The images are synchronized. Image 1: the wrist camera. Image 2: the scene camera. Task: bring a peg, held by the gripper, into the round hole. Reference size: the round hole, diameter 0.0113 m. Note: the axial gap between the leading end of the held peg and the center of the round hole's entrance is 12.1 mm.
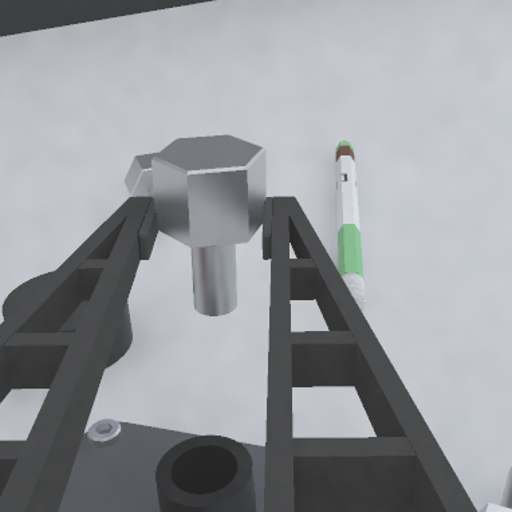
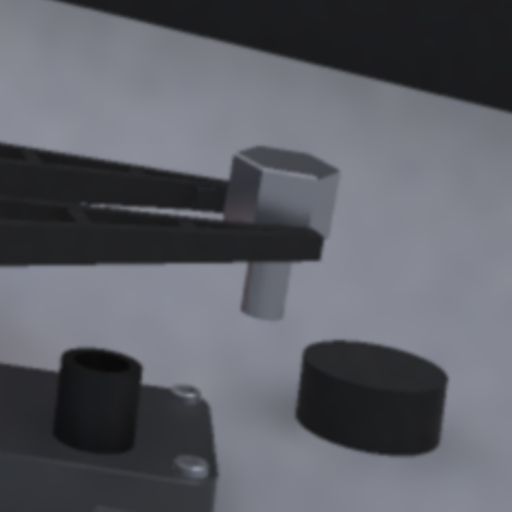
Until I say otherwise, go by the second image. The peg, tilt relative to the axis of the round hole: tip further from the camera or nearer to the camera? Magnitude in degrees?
further, 1 degree
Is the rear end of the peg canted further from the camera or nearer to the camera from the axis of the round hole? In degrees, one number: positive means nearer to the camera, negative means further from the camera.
1
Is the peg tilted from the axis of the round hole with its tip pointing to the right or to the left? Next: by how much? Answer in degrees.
left, 2 degrees
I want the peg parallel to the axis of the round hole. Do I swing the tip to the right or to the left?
right
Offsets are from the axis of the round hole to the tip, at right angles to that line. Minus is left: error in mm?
30 mm
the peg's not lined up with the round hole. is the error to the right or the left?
to the right
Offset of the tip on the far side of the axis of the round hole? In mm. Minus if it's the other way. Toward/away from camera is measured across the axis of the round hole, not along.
11
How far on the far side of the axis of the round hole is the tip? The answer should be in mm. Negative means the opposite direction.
11
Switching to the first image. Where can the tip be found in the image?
(215, 304)
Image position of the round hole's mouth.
(204, 468)
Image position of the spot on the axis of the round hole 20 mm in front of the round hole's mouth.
(194, 372)
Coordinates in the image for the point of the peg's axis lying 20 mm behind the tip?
(211, 212)
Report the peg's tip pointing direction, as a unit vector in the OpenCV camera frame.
[-0.01, 0.92, 0.40]
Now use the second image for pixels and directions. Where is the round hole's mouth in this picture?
(101, 362)
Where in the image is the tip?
(261, 312)
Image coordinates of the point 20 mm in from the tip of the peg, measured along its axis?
(277, 218)
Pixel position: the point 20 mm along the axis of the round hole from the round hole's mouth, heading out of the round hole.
(112, 266)
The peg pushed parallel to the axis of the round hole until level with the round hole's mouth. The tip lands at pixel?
(254, 370)
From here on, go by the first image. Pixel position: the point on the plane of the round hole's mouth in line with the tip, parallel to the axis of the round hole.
(220, 354)
